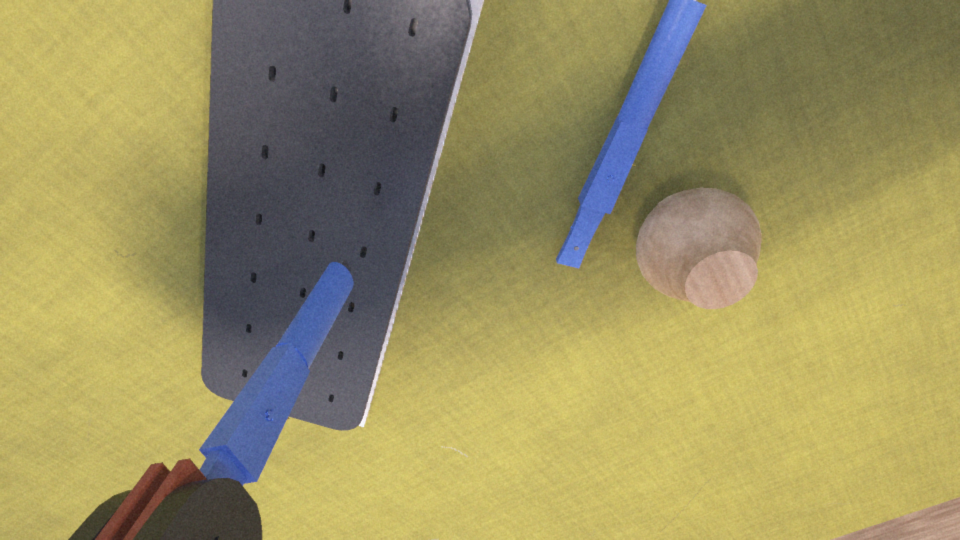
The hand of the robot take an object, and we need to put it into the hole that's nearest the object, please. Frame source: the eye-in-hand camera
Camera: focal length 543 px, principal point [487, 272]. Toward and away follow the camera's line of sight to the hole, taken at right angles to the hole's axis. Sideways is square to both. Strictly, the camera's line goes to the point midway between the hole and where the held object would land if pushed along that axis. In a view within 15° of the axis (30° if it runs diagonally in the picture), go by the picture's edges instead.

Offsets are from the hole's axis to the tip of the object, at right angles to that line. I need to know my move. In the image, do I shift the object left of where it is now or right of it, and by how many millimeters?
Right of it, 2.0 mm

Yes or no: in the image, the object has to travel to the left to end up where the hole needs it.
No

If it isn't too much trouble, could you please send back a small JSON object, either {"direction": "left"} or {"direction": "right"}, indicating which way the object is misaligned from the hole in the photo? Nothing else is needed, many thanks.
{"direction": "left"}

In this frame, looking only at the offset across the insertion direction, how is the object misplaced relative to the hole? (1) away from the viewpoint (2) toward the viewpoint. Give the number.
2

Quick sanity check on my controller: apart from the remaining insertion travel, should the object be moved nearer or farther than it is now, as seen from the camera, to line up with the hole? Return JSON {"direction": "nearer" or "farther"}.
{"direction": "farther"}

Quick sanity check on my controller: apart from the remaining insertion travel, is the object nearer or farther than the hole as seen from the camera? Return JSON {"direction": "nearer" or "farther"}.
{"direction": "nearer"}

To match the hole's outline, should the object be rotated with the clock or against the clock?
with

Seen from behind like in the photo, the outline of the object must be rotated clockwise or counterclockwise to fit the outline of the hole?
clockwise

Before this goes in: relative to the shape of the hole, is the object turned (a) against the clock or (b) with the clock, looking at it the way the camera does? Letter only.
a
